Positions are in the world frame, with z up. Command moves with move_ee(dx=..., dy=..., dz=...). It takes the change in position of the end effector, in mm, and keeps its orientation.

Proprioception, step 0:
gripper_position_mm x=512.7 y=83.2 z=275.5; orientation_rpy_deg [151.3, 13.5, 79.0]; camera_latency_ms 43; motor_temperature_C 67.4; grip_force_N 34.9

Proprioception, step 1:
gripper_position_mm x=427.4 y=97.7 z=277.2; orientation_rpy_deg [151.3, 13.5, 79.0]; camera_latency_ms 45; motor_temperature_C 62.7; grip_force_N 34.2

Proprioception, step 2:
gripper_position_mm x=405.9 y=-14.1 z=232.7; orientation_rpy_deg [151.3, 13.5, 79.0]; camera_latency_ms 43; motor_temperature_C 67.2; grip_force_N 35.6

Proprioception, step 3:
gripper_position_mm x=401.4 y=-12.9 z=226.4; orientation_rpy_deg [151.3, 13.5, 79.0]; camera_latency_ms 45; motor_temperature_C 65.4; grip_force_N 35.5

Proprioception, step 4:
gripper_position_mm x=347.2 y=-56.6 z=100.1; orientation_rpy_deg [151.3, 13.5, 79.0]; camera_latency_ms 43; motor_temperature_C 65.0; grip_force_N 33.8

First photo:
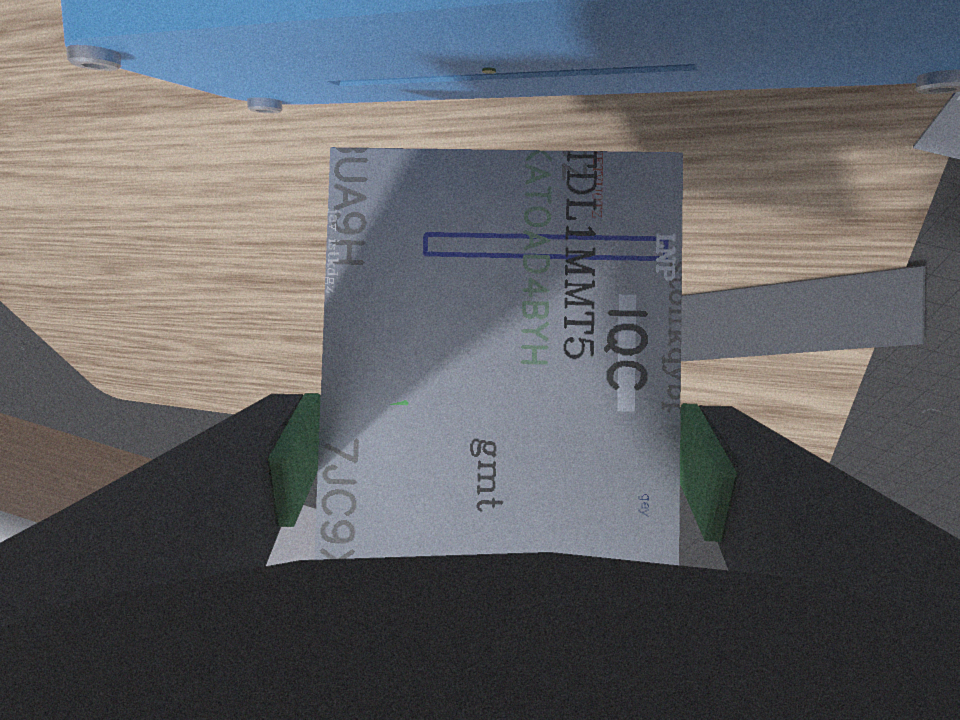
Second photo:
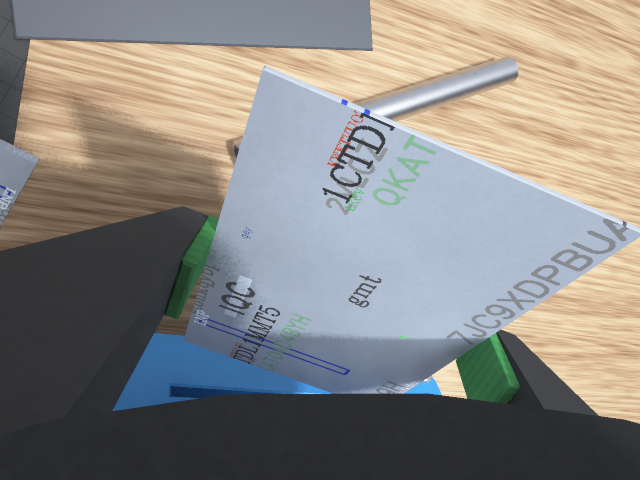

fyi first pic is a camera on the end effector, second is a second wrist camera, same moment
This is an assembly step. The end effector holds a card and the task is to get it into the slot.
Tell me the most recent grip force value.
33.8 N
